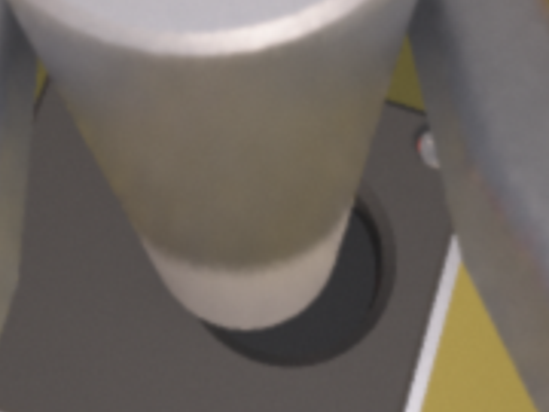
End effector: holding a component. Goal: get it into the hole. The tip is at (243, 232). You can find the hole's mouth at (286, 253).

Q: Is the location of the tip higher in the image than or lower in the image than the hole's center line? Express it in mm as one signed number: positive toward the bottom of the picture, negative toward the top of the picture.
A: -2.5
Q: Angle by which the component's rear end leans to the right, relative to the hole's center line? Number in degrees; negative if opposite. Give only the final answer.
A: -0.7
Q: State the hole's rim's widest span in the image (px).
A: 199
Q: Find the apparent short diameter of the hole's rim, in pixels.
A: 191
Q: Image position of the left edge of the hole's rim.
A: (189, 254)
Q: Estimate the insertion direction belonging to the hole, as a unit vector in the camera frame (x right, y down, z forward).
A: [0.09, 0.38, 0.92]
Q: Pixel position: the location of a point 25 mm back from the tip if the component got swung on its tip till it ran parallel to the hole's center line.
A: (242, 197)
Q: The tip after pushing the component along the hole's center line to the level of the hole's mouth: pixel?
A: (243, 235)
